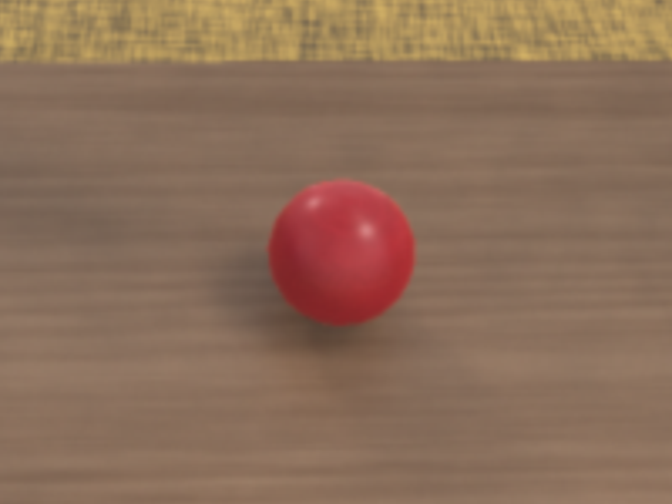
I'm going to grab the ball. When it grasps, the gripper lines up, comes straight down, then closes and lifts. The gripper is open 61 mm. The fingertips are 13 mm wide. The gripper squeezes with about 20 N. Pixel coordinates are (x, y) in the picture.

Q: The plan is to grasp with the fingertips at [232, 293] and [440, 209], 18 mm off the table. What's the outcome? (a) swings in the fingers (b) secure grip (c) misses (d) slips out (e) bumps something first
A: b
